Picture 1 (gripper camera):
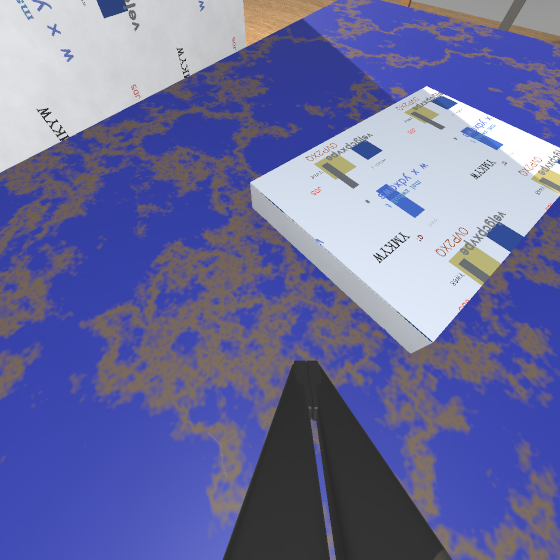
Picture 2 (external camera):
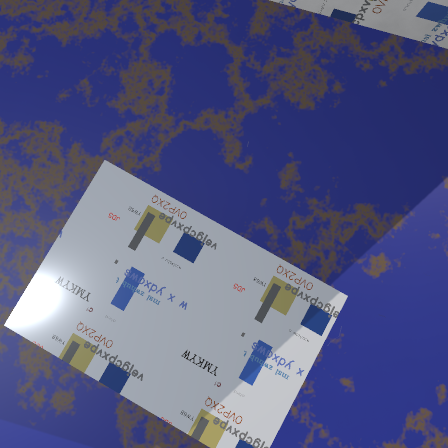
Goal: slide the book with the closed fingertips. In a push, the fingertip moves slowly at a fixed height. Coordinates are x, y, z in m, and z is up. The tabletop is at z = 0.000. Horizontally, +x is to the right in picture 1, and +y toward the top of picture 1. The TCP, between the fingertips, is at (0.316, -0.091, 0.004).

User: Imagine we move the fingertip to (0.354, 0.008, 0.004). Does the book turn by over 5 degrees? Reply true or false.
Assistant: true

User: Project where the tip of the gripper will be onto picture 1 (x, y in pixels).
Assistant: (354, 215)

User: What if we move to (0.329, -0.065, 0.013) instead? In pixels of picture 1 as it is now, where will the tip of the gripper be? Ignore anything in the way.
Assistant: (330, 310)

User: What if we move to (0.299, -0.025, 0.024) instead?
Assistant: (273, 233)
